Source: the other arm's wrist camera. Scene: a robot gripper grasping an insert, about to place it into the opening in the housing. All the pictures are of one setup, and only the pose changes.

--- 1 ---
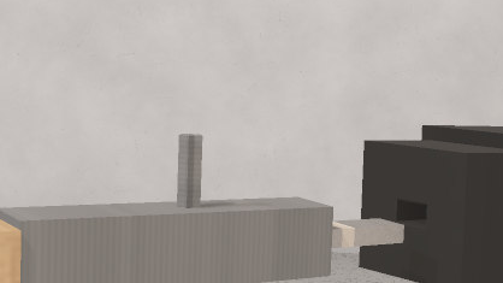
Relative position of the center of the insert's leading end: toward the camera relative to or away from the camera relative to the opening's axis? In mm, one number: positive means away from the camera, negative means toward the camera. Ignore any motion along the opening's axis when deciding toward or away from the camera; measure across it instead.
-2.2
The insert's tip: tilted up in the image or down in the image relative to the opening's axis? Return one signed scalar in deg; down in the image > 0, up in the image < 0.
1
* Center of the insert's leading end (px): [392, 230]
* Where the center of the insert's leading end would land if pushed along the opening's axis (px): [422, 227]
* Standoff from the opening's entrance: 4.7 mm

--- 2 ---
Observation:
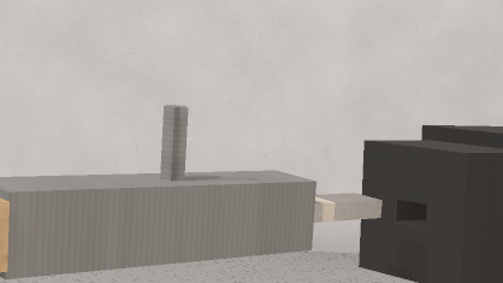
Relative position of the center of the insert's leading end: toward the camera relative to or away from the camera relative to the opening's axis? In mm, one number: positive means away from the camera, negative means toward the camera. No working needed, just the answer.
-0.3
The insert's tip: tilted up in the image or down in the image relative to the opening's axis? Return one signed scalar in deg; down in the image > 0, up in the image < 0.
0
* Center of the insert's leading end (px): [368, 205]
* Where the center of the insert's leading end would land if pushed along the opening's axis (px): [410, 202]
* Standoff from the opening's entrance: 6.4 mm
